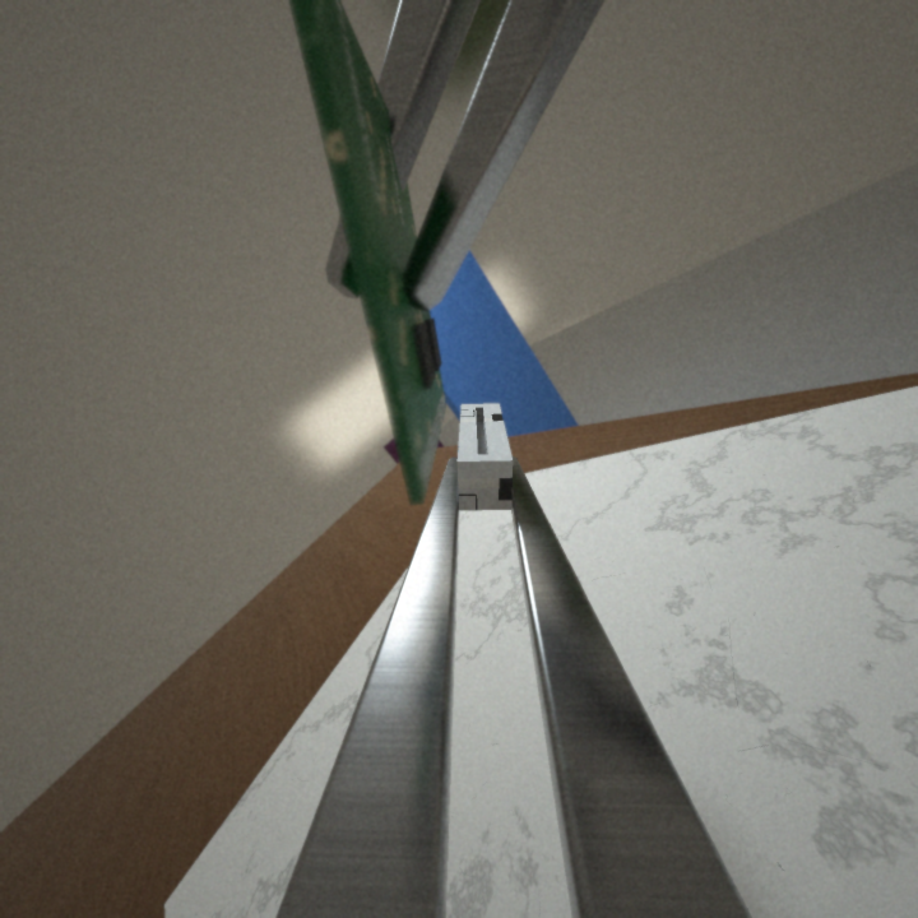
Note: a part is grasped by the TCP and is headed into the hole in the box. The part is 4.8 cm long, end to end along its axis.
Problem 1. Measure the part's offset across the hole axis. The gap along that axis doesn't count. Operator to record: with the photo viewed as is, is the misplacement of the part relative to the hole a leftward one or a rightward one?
Leftward
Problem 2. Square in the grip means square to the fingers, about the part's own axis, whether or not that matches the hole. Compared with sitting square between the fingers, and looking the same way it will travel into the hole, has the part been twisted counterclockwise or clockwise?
counterclockwise
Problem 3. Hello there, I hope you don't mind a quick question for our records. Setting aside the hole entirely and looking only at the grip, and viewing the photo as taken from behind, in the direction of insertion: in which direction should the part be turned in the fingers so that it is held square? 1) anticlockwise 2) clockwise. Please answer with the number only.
2
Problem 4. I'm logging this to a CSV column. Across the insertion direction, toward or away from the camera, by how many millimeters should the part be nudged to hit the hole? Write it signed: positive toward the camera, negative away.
-57
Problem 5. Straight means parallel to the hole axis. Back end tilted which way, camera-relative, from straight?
Away from the camera.
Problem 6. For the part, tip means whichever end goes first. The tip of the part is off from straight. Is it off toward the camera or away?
toward
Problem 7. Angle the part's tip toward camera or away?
away
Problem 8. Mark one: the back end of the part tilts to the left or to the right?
left
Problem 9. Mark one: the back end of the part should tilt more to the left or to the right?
right
